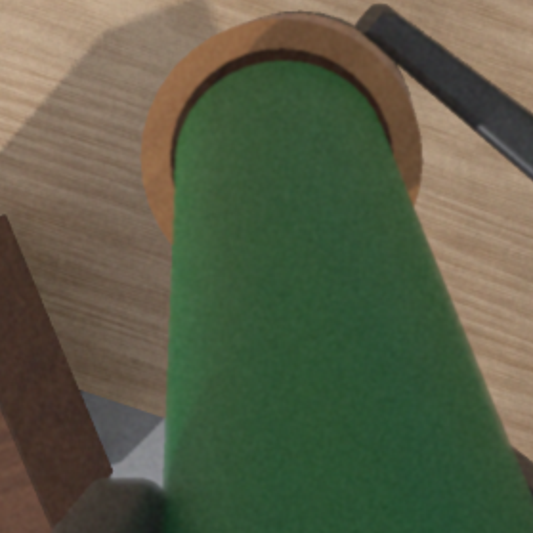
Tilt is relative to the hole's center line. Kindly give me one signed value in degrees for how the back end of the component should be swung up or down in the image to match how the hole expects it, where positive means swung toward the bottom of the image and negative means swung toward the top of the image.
-12°
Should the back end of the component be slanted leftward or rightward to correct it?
It should be slanted leftward.
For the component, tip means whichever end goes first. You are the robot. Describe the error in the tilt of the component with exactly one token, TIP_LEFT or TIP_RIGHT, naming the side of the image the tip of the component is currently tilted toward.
TIP_LEFT
